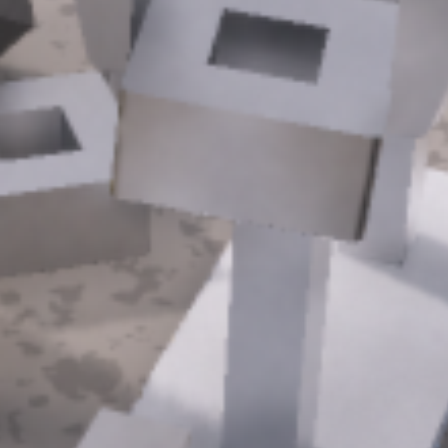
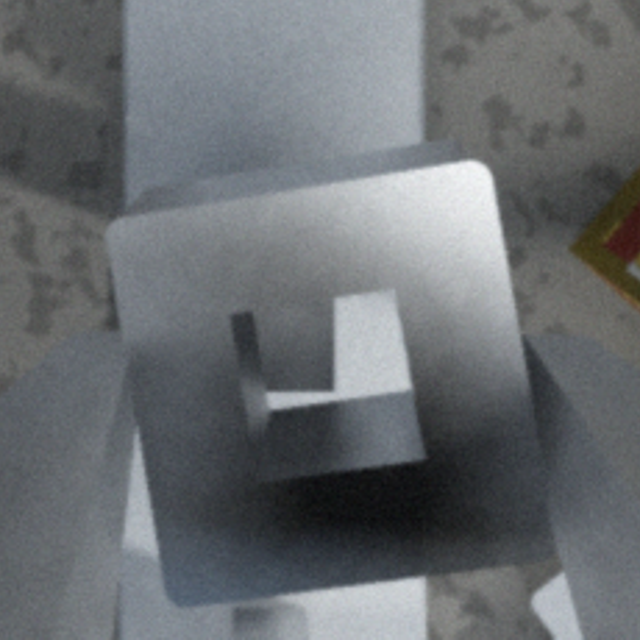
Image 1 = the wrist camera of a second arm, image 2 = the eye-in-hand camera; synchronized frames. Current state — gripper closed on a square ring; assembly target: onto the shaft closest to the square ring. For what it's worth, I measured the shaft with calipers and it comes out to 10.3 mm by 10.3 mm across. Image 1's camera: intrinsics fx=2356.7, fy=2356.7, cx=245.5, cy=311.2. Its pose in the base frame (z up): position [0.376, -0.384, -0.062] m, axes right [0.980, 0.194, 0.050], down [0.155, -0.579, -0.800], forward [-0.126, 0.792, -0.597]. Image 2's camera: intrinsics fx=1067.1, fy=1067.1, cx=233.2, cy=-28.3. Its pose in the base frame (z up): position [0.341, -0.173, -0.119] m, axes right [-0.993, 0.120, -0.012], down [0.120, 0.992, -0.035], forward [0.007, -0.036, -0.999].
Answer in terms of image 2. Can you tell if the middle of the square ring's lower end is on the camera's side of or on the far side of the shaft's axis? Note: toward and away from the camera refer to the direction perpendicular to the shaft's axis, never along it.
Camera's side
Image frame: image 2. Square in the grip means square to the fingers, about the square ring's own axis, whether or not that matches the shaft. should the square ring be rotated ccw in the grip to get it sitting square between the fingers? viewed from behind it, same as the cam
no
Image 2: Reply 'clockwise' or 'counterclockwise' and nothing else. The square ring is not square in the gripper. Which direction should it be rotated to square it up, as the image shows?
clockwise
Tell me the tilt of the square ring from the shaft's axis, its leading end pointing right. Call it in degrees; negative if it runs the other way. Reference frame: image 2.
+4
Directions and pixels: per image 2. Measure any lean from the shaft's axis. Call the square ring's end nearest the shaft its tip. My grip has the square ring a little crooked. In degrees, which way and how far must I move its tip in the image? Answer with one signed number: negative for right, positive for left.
4°
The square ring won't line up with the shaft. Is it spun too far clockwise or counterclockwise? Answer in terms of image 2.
It's spun 10° too far counterclockwise.
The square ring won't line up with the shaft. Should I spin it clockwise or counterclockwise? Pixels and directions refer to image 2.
Spin it 10° clockwise.
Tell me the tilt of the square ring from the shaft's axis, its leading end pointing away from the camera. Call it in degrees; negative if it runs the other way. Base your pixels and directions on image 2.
+1
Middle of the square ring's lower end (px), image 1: (253, 151)
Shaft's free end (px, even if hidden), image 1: (287, 177)
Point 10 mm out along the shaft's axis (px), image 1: (292, 108)
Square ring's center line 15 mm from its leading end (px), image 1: (268, 47)
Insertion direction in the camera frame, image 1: [-0.05, 0.80, 0.60]
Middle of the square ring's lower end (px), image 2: (327, 328)
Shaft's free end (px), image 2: (281, 338)
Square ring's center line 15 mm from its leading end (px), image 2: (326, 384)
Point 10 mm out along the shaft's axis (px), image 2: (285, 373)
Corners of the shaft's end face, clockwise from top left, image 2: (228, 283), (335, 284), (335, 392), (228, 391)
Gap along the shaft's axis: 4.2 mm
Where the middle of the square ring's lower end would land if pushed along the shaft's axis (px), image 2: (324, 315)
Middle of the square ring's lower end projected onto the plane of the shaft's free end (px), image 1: (251, 179)
